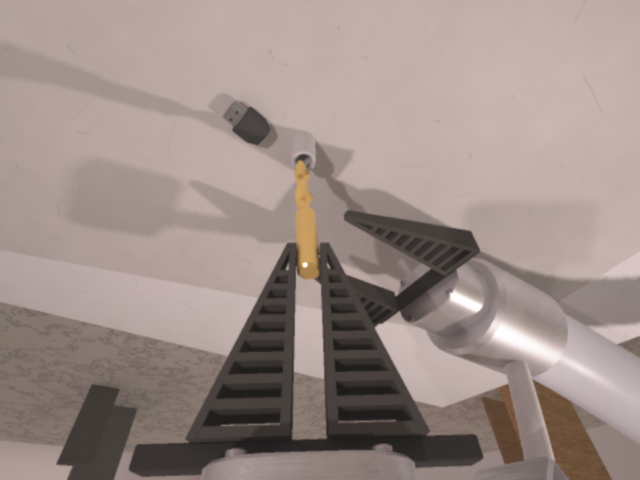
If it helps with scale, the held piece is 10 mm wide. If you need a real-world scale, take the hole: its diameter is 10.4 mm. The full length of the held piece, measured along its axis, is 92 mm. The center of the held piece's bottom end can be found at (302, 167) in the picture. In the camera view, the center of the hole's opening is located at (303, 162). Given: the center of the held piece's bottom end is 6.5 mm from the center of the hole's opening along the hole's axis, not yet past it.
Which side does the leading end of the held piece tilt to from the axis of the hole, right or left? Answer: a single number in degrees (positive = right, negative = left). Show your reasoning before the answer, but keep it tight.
Leading end at (302, 167)
50 mm back along its center line: (305, 213)
If it were straight, that would be at (301, 221)
The difference has a component of 3.5 px right
At about 1.96 px/mm, that's 3.5 / 1.96 = 1.8 mm
Its tail end leans asin(1.8 / 50) = 2° that way, so its leading end points left
So: -2
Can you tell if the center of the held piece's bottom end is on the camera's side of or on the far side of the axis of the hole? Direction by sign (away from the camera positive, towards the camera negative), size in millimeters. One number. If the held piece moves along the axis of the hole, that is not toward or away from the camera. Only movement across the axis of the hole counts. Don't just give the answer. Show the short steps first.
Leading end at (302, 167), hole at (303, 162)
Gap along the axis ≈ 6.5 mm
Pushed straight in, it lands at (302, 161)
Its miss has a component of 0.7 px towards the camera
Scale that way ≈ 1.36 px/mm
Offset = 0.7 / 1.36 = 0.5 mm
So: -0.5
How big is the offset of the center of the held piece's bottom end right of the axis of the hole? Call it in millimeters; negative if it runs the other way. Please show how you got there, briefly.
Leading end at (302, 167), hole at (303, 162)
Gap along the axis ≈ 6.5 mm
Pushed straight in, it lands at (302, 161)
Its miss has a component of 1.4 px left
Scale that way ≈ 1.57 px/mm
Offset = 1.4 / 1.57 = 0.9 mm
So: -0.9
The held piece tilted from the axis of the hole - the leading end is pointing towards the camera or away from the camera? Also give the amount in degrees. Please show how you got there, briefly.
Leading end at (302, 167)
50 mm back along its center line: (305, 213)
If it were straight, that would be at (301, 221)
The difference has a component of 7.8 px towards the camera
At about 1.46 px/mm, that's 7.8 / 1.46 = 5.3 mm
Its tail end leans asin(5.3 / 50) = 6° that way, so its leading end points away from the camera
So: Away, 6°
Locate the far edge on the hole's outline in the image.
(303, 169)
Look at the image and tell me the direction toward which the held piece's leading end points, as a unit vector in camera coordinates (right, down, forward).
[-0.07, -0.64, 0.77]
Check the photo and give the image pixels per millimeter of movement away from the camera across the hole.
1.4
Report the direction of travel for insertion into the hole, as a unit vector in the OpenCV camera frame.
[-0.03, -0.72, 0.70]
